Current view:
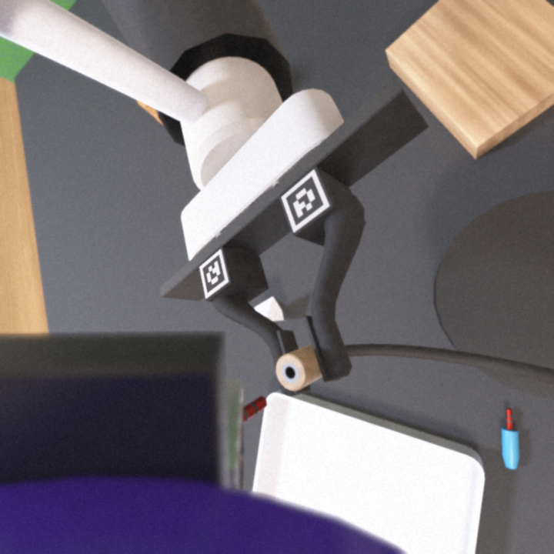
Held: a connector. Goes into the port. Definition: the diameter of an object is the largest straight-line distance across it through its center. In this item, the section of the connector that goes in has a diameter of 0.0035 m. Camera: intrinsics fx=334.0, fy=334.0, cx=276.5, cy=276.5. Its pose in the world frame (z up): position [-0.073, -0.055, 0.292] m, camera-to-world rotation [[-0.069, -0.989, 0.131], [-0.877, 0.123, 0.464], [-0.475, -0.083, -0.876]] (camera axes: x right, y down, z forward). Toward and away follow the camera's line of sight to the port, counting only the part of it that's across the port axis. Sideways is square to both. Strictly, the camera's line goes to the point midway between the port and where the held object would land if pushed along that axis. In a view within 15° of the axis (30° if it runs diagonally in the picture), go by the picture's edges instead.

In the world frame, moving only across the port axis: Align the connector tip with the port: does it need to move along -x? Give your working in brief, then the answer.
Move toward the bottom of the picture ≈ -3.8 mm, along [-0.91, -0.41, -0.03]
Move to the far side ≈ -6.6 mm, along [-0.40, 0.90, -0.16]
x: -3.8 × -0.91 + -6.6 × -0.4 = 6.1 mm
Final answer: no
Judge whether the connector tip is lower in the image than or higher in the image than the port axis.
lower
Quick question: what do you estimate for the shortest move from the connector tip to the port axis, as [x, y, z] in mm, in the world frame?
[6.1, -4.4, 1.2]
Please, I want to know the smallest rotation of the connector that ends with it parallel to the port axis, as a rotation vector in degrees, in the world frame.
[11, 10, 0]
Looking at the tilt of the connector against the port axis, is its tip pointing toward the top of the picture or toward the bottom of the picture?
up
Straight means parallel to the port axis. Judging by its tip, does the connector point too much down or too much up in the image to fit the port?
up
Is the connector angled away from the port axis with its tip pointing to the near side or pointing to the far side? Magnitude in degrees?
14° to the near side
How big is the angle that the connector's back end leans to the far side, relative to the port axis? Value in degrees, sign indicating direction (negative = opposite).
14
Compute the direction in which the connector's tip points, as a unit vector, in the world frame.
[0.26, -0.32, -0.91]
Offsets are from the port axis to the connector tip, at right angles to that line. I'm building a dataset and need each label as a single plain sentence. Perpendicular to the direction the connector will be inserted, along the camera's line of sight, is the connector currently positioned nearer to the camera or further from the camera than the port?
It is positioned further from the camera.
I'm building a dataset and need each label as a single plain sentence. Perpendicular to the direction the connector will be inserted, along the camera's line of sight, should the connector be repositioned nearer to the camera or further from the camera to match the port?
It should be repositioned nearer to the camera.
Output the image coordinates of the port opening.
(290, 372)
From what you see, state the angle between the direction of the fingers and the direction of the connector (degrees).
47
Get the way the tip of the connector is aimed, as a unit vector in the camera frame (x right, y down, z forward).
[0.70, -0.22, 0.68]
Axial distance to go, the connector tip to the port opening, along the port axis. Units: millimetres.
8.3 mm
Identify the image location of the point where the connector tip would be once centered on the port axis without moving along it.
(274, 380)
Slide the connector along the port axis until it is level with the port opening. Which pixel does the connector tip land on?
(280, 391)
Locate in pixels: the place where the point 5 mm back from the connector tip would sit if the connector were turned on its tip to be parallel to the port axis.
(253, 406)
